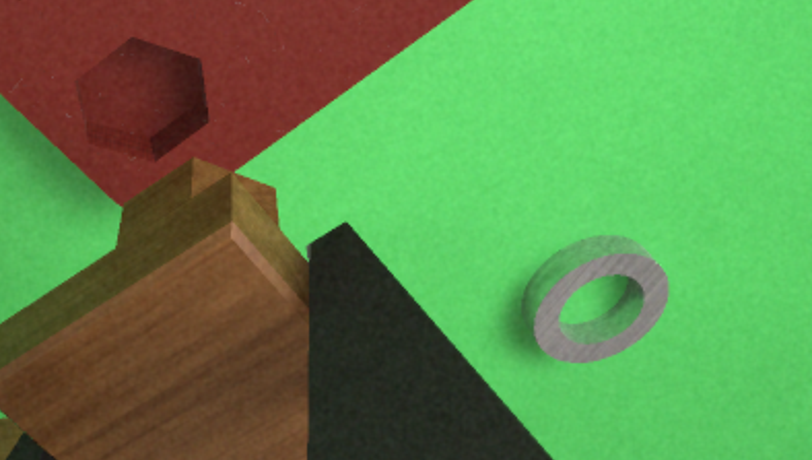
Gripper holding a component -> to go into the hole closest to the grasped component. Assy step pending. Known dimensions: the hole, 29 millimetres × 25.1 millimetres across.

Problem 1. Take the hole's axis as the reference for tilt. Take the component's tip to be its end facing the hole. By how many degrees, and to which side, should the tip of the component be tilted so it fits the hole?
9° to the left
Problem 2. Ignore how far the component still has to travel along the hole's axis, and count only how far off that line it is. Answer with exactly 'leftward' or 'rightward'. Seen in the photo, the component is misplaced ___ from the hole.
rightward
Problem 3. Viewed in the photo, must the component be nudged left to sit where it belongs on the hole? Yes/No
Yes
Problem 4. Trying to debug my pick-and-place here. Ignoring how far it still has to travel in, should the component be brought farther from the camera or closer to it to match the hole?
Closer
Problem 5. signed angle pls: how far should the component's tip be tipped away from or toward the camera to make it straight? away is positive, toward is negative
-5°
